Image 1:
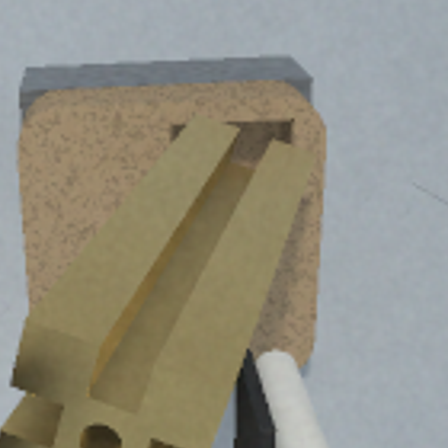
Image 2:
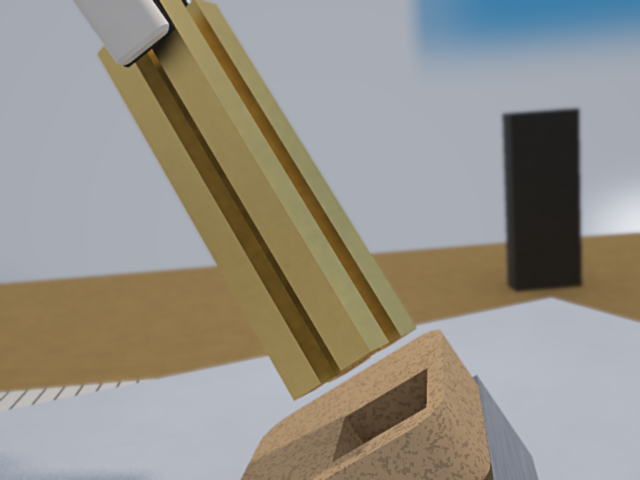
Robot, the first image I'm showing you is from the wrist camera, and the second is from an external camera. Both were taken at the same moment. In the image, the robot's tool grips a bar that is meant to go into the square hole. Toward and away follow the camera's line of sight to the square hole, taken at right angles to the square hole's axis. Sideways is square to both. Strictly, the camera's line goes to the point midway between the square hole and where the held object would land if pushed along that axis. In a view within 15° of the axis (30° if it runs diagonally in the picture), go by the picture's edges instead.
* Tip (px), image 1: (236, 192)
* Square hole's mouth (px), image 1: (230, 182)
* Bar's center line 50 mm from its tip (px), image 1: (198, 263)
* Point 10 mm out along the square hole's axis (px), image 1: (235, 193)
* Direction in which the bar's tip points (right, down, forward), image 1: [0.27, -0.47, 0.84]
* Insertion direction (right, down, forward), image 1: [0.00, -0.47, 0.88]
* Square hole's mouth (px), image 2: (382, 412)
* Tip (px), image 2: (357, 363)
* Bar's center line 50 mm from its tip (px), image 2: (271, 220)
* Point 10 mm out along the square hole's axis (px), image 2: (363, 384)
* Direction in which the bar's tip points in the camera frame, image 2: [0.51, 0.84, -0.21]
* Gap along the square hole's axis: 0.0160 m
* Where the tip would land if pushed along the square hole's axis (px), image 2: (388, 408)
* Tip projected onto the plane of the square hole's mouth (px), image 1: (229, 175)

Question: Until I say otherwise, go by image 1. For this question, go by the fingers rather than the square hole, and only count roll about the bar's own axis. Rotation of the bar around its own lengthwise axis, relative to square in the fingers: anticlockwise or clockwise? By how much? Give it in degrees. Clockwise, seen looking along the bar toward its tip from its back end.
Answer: Clockwise, 17°

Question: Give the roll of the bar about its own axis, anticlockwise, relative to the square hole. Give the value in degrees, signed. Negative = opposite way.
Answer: -17

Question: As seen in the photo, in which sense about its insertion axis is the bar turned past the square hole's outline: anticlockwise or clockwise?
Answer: clockwise

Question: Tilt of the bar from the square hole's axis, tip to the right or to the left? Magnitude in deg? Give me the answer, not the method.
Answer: Right, 15°

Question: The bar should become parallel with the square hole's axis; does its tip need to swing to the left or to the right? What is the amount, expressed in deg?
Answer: Left, 15°

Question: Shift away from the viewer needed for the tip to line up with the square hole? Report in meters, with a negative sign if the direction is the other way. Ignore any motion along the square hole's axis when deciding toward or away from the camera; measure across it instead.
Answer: 0.0020

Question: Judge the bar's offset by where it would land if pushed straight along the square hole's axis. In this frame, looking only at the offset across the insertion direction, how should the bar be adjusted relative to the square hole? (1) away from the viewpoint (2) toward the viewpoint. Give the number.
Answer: 1
